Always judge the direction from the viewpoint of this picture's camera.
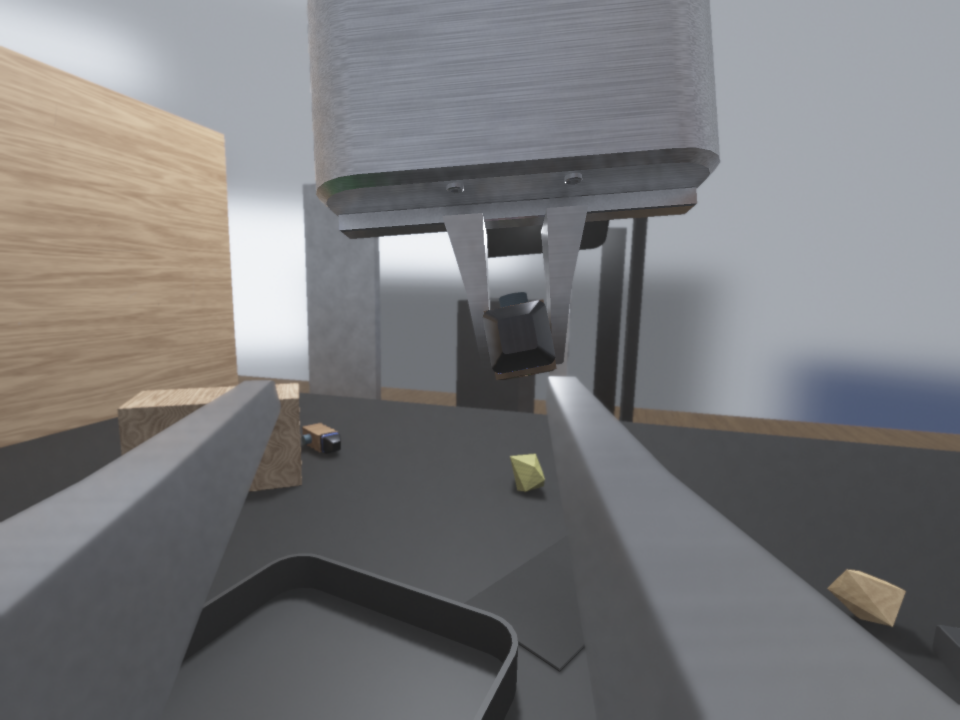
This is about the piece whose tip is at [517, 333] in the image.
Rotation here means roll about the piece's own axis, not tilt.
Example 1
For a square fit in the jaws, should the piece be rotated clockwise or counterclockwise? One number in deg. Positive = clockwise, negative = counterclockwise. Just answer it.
+7

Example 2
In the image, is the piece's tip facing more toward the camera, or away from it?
toward
